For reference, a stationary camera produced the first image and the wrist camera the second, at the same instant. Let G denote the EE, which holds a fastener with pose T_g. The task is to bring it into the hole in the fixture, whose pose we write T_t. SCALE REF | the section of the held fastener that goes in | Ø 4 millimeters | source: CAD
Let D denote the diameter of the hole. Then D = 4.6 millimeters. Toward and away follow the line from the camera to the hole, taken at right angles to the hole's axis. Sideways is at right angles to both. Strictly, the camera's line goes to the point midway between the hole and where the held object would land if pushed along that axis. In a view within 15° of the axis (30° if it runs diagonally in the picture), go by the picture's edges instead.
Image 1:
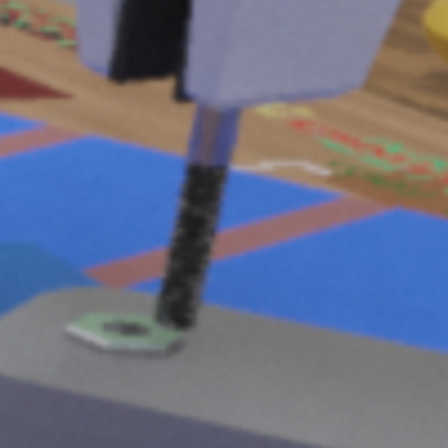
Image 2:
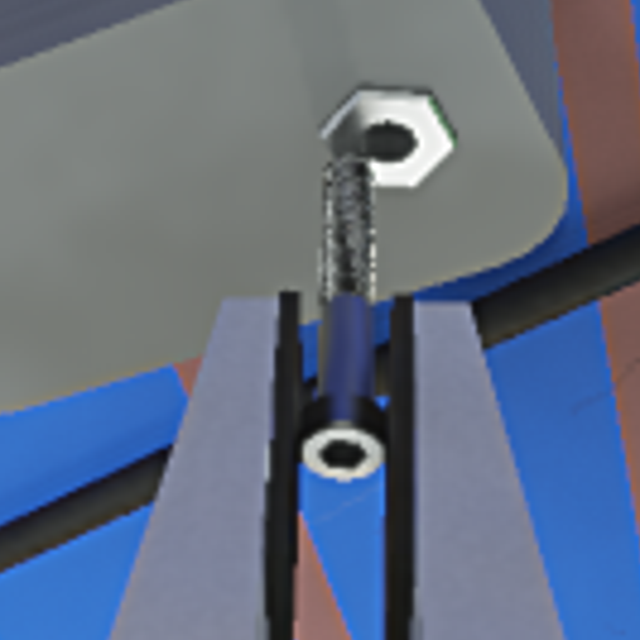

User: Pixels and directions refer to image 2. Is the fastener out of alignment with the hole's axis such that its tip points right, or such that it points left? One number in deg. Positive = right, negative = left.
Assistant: 0
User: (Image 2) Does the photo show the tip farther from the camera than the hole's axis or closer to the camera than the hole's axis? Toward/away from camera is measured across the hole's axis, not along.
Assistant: farther
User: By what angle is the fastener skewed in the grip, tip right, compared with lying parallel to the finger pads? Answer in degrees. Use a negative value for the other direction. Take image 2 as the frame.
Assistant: 0
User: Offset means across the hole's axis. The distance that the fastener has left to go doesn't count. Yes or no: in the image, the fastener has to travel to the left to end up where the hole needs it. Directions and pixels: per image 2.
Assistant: No
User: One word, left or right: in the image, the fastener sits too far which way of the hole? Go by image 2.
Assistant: left
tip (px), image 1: (174, 324)
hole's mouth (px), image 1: (127, 328)
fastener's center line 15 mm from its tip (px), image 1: (209, 158)
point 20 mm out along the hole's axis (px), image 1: (172, 106)
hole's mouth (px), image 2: (388, 142)
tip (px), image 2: (349, 173)
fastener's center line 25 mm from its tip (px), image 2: (343, 421)
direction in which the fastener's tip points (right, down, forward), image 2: [0.01, -0.72, 0.69]
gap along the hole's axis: 1.0 mm
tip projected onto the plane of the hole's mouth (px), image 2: (349, 165)
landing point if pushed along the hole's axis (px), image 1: (171, 335)
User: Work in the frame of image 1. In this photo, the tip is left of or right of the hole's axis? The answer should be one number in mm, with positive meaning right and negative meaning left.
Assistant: 3.8
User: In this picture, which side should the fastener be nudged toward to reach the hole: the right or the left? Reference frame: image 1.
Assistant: It should be nudged toward the left.
